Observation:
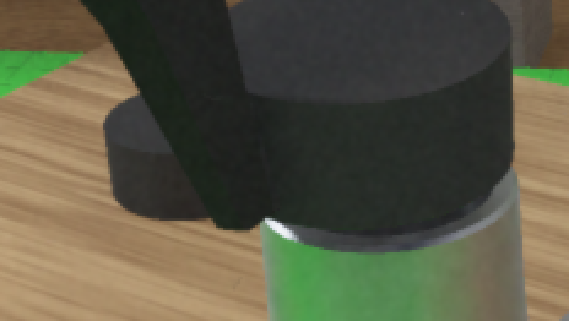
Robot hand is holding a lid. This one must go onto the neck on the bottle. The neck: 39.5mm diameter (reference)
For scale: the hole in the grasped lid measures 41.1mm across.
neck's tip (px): [387, 185]
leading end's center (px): [362, 155]
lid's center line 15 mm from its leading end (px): [356, 63]
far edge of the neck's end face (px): [382, 132]
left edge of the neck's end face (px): [261, 195]
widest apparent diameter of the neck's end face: 252 px
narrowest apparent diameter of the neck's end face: 113 px
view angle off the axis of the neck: 63.4 degrees
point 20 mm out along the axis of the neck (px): [377, 63]
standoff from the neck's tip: 7.2 mm
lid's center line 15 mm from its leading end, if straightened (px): [354, 62]
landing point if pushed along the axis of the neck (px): [365, 199]
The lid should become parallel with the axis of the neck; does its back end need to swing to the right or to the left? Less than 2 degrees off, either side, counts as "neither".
neither
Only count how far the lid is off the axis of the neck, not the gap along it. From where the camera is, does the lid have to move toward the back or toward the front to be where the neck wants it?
back
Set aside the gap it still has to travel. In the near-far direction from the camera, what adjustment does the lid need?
Move it farther from the camera.
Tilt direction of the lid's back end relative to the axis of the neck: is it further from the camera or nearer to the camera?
nearer
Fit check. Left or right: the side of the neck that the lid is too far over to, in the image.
Left
